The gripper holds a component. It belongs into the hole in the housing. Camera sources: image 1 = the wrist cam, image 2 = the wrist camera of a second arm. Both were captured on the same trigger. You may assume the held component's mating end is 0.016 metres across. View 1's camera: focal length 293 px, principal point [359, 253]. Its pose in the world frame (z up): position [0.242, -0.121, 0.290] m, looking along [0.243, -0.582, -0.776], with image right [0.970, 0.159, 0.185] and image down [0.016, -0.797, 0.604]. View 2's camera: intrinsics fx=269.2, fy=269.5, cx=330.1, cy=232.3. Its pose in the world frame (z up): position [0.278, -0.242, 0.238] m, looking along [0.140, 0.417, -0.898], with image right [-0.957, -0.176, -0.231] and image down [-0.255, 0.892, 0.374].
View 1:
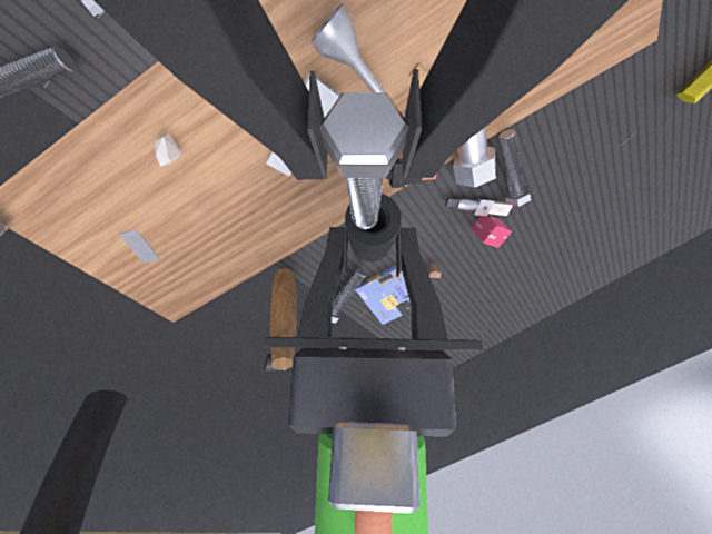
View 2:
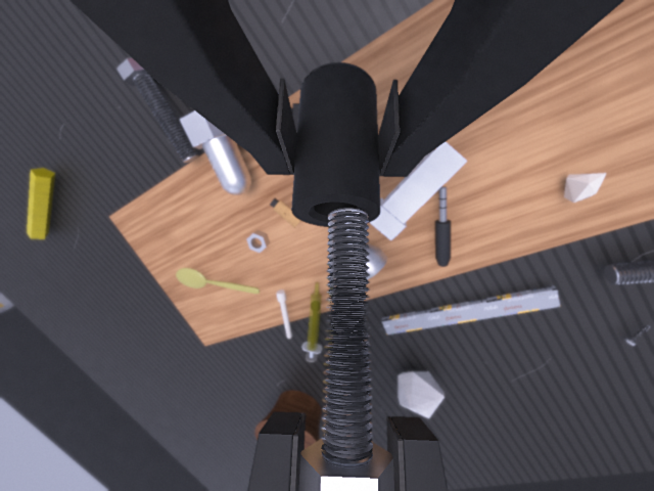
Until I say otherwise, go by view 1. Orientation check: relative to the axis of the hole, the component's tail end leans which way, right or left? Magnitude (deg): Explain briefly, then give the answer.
Leading end at [364, 216]
50 mm back along its center line: [364, 179]
If it were straight, that would be at [364, 179]
The difference has a component of 0.0 px right
At about 2.3 px/mm, that's 0.0 / 2.3 = 0.0 mm
Its tail end leans asin(0.0 / 50) = 0° that way
Answer: 0°

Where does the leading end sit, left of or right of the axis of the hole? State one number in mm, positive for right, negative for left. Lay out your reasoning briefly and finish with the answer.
Leading end at [364, 216], hole at [373, 218]
Gap along the axis ≈ 0.1 mm
Pushed straight in, it lands at [364, 216]
Its miss has a component of 8.1 px left
Scale that way ≈ 1.66 px/mm
Offset = 8.1 / 1.66 = 4.9 mm
Answer: -4.9
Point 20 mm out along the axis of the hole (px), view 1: [373, 206]
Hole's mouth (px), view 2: [335, 213]
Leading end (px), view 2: [348, 214]
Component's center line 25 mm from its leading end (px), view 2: [347, 279]
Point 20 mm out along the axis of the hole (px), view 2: [334, 264]
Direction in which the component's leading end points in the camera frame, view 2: [0.03, -0.95, 0.30]
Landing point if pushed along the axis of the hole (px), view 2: [348, 214]
